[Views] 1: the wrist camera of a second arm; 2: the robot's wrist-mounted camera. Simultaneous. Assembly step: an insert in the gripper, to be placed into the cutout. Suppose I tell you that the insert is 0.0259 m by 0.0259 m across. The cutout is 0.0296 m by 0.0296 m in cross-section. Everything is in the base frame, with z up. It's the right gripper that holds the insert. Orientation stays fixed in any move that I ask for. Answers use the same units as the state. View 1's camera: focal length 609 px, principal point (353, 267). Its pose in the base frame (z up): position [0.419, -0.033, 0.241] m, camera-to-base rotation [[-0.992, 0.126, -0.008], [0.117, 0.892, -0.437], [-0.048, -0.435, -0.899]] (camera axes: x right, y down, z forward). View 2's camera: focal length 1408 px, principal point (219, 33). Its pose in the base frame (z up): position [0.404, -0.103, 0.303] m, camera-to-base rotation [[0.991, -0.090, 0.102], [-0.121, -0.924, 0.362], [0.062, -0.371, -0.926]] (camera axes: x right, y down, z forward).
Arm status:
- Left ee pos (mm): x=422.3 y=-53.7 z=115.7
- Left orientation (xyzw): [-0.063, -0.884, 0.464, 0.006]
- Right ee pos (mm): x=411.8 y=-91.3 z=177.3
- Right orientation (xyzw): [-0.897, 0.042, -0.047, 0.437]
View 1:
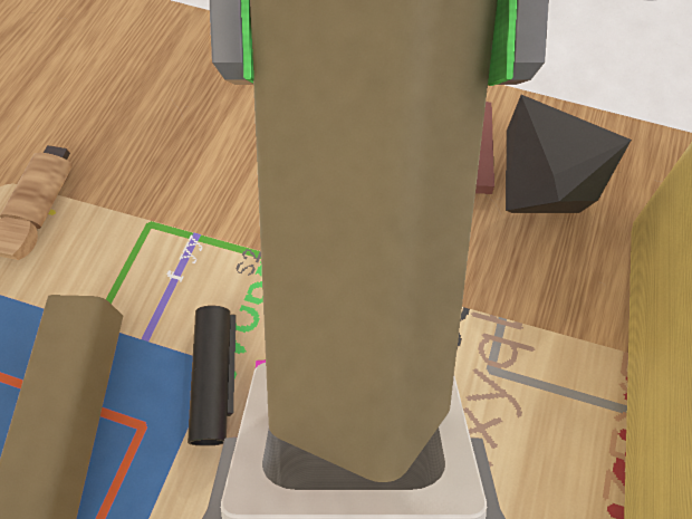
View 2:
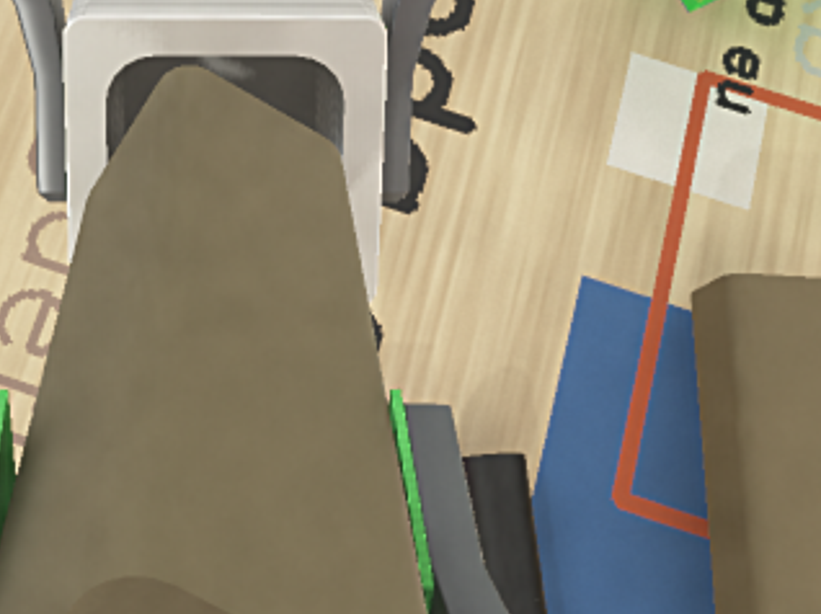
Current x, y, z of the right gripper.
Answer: x=411.8 y=-91.3 z=177.3
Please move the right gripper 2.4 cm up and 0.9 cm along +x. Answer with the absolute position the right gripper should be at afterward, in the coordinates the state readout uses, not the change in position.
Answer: x=420.8 y=-91.3 z=201.3
